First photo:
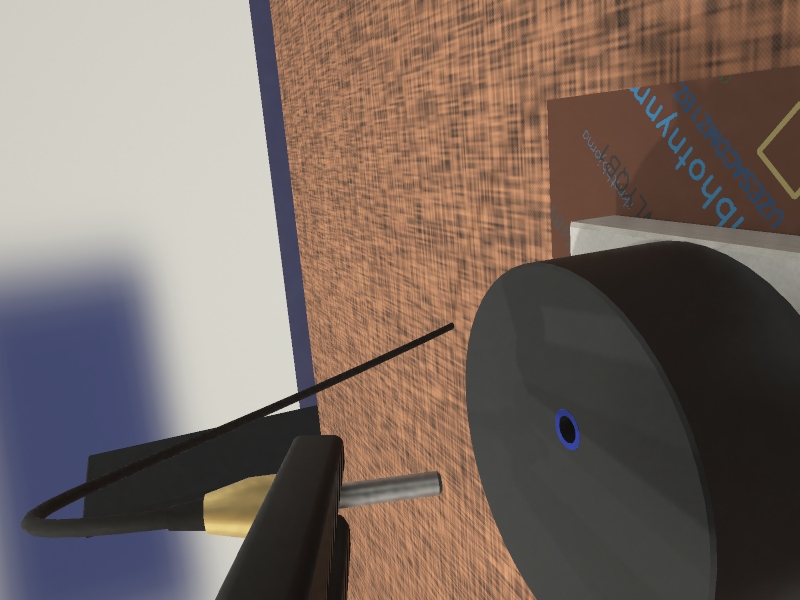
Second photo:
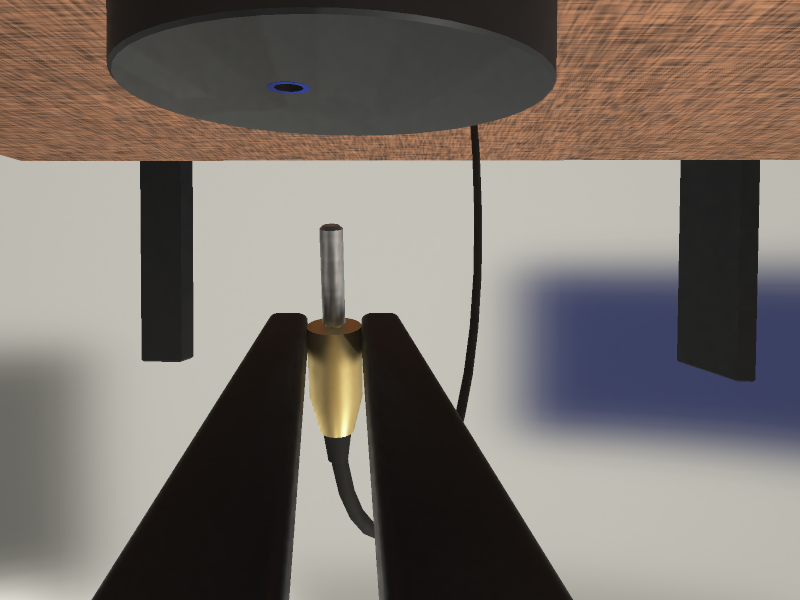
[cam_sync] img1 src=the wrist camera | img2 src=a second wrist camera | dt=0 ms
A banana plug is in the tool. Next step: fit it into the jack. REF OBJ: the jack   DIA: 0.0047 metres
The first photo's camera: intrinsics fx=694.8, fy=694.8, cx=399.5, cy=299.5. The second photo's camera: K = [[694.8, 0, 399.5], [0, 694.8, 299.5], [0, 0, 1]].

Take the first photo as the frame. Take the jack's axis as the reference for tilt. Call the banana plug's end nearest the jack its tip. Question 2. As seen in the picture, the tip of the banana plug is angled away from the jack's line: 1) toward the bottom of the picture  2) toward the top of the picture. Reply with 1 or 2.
1
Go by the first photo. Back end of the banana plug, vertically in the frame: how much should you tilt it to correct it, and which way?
7°, down
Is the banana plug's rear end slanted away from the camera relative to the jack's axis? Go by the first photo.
Yes
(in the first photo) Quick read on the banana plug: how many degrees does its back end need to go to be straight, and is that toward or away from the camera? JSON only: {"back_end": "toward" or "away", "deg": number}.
{"back_end": "toward", "deg": 13}
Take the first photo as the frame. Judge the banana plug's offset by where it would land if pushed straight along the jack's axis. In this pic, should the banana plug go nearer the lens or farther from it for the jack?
Nearer
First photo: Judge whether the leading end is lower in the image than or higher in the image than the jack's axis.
Lower
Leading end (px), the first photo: (440, 482)
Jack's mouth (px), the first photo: (567, 429)
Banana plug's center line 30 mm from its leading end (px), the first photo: (259, 506)
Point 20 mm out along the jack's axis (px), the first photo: (461, 458)
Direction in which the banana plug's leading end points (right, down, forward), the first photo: [0.99, -0.11, 0.10]
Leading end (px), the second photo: (330, 225)
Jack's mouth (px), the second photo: (288, 87)
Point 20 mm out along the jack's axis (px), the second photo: (288, 212)
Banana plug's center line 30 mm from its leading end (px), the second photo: (336, 388)
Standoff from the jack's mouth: 21.7 mm
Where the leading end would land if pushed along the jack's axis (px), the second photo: (331, 95)
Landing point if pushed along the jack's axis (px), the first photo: (551, 451)
